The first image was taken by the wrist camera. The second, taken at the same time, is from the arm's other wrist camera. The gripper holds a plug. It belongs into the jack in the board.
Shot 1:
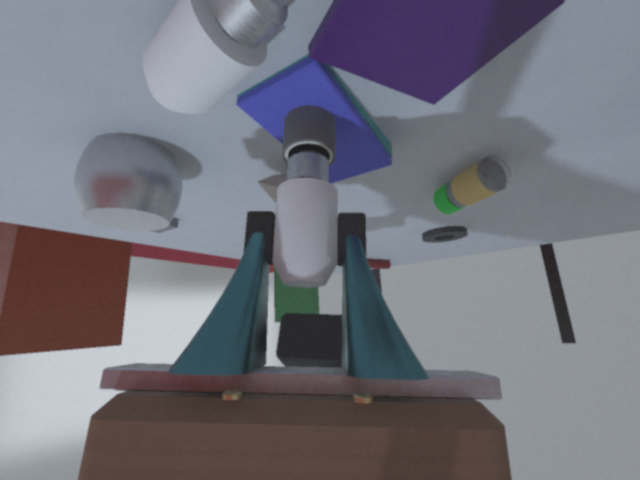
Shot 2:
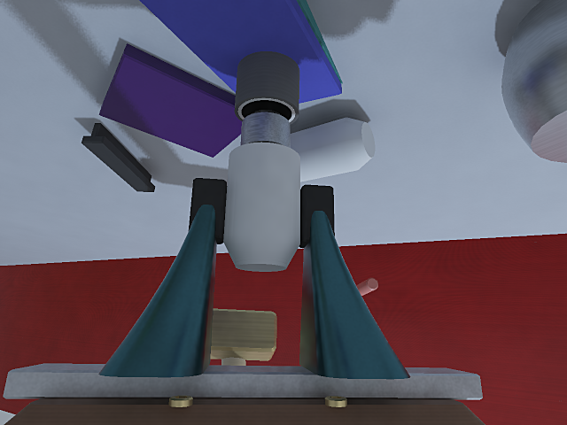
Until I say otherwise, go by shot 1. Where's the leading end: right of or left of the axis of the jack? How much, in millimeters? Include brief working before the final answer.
Leading end at [308, 158], jack at [309, 156]
Gap along the axis ≈ 1.4 mm
Pushed straight in, it lands at [308, 155]
Its miss has a component of 0.1 px left
Scale that way ≈ 2.65 px/mm
Offset = 0.1 / 2.65 = 0.0 mm
Final answer: 0.0 mm
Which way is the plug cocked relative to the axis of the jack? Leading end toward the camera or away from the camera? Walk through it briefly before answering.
Leading end at [308, 158]
30 mm back along its center line: [306, 234]
If it were straight, that would be at [306, 232]
The difference has a component of 1.7 px away from the camera
At about 1.05 px/mm, that's 1.7 / 1.05 = 1.6 mm
Its back end leans asin(1.6 / 30) = 3° that way, so its leading end points toward the camera
Final answer: Toward
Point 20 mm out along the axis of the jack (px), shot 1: [307, 203]
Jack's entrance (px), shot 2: [266, 113]
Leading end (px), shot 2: [266, 119]
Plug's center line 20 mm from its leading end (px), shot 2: [264, 177]
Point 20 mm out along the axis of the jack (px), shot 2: [263, 173]
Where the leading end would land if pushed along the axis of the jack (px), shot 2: [266, 115]
